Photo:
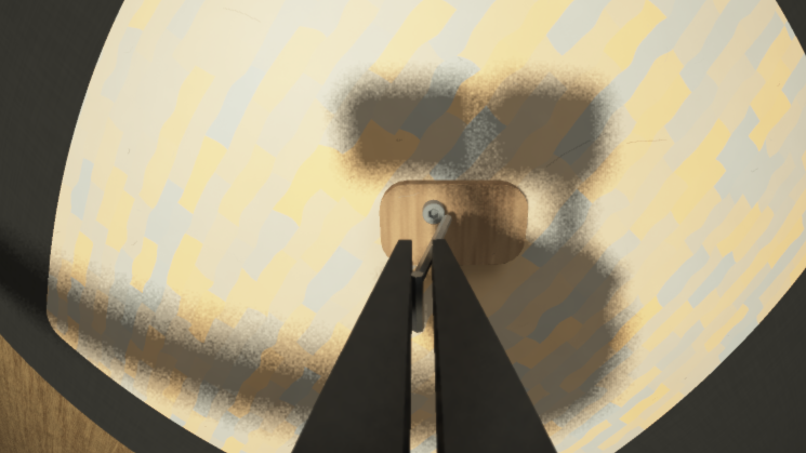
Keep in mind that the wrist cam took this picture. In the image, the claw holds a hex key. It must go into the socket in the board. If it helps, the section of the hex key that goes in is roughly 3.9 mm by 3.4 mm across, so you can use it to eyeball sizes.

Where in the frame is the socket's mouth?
[433, 214]

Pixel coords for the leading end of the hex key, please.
[447, 218]

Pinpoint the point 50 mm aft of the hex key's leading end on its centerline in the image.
[419, 276]

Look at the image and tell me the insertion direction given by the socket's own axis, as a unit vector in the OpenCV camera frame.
[0.00, -0.43, 0.90]

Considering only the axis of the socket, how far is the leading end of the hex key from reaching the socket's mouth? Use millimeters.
2 mm

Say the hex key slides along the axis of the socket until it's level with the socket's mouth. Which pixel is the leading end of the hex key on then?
[447, 216]

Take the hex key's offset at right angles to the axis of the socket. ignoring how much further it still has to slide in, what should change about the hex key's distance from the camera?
make it closer

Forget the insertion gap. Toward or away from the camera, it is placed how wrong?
Too far away from the camera

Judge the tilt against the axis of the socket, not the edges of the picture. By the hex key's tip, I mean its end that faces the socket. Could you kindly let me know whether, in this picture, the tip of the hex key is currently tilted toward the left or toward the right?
The tip is tilted toward the right.

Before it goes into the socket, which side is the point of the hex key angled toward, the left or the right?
It's angled toward the right.

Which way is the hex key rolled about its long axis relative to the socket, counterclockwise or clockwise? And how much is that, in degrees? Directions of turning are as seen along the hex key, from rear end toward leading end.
Unclear from this view: somewhere between 6 deg clockwise and 23 deg counterclockwise. A closer look or another angle would help.
